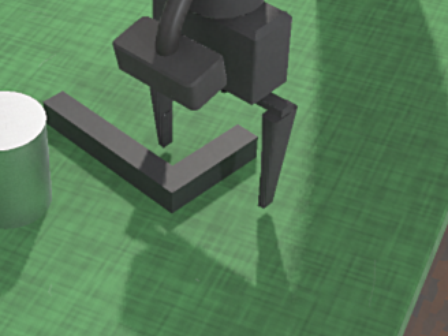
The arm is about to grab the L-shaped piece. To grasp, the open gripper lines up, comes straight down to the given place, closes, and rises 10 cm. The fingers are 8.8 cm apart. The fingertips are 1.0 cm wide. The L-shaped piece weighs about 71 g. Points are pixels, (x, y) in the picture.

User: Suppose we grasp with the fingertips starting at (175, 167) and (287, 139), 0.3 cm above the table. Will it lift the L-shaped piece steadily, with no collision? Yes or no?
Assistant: No
